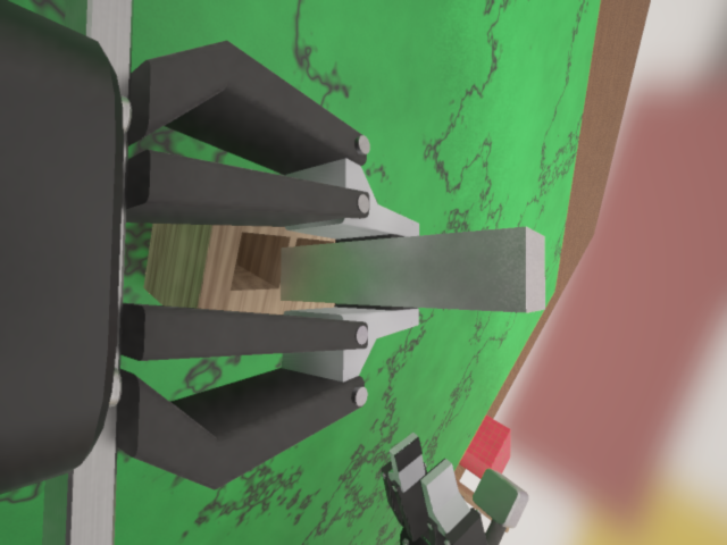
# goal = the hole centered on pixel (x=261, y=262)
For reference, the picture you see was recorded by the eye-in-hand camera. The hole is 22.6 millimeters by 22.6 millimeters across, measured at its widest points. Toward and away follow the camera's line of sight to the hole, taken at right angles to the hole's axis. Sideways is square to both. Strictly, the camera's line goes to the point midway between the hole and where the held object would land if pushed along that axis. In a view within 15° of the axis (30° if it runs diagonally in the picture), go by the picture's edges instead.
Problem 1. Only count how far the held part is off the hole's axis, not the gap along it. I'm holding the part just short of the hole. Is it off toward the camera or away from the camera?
It's off away from the camera.
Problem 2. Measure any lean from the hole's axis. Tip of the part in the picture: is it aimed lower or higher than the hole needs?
lower
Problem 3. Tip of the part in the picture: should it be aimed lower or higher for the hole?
higher
